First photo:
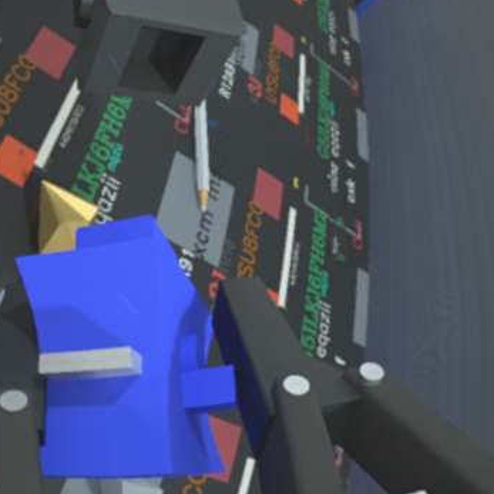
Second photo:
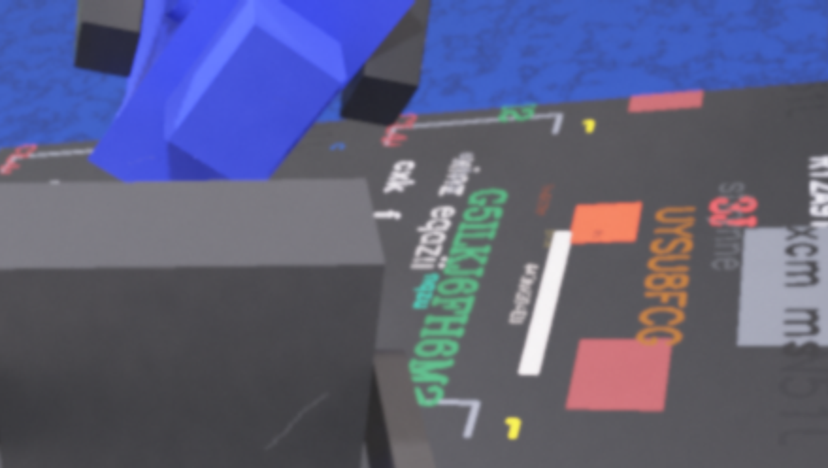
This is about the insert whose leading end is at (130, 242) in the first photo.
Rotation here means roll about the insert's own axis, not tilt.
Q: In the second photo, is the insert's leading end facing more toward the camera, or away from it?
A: toward

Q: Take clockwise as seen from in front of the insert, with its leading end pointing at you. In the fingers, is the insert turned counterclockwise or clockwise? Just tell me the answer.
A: clockwise

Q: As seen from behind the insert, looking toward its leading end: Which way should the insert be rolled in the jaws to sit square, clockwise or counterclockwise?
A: clockwise

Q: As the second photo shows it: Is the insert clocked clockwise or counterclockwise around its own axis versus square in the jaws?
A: clockwise

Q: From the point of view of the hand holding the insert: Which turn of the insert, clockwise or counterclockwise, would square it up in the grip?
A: clockwise
